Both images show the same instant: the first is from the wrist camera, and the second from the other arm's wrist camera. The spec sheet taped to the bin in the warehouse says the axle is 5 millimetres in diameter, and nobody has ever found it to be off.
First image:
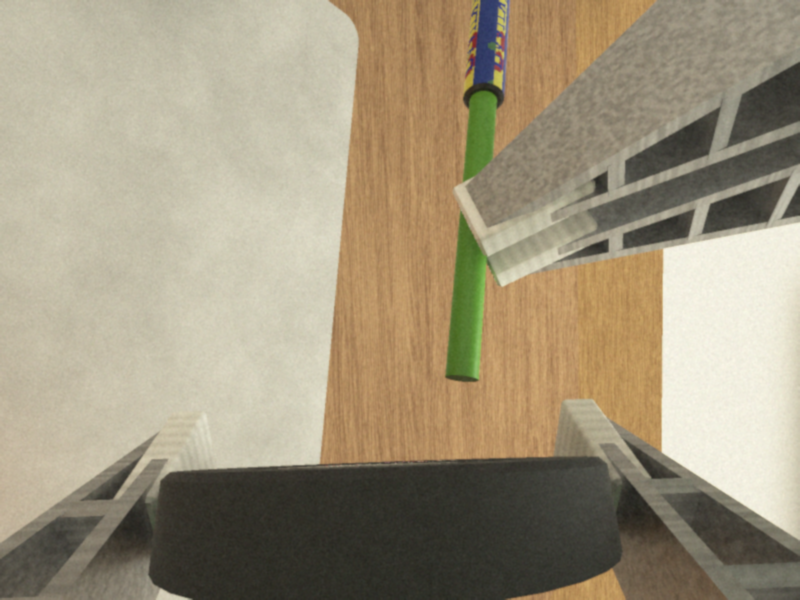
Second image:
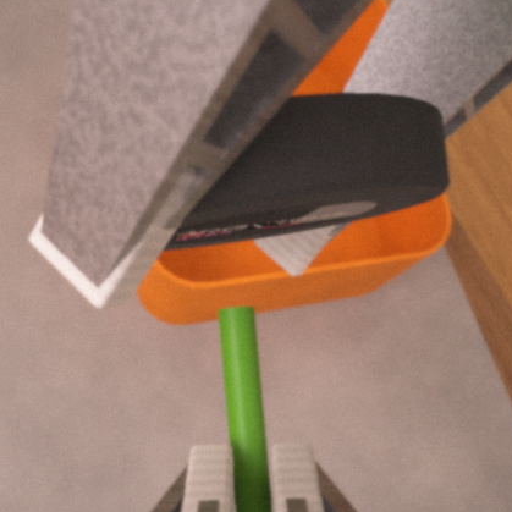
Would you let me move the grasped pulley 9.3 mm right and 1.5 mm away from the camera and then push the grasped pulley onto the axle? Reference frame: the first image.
Not yet. Tilt the grasped pulley's rear end 9° left, pivoting on its leading end. Then make that move, and guide it straight on.
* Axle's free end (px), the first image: (461, 378)
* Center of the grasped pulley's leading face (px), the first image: (387, 463)
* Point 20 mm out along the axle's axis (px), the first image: (450, 526)
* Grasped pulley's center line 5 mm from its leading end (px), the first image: (388, 502)
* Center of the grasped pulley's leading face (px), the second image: (260, 225)
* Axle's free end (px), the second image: (236, 308)
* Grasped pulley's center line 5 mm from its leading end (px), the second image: (255, 192)
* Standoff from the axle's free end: 13.1 mm
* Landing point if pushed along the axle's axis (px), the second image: (268, 310)
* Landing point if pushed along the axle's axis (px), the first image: (399, 369)
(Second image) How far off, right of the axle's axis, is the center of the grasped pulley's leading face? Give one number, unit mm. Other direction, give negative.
4.6
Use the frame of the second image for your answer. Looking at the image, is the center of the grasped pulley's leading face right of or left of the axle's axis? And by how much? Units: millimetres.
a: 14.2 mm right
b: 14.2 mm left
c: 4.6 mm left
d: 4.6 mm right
d
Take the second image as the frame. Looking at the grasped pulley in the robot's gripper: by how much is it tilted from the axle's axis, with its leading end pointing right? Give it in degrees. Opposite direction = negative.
4
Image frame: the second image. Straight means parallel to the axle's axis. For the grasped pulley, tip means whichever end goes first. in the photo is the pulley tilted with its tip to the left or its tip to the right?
right
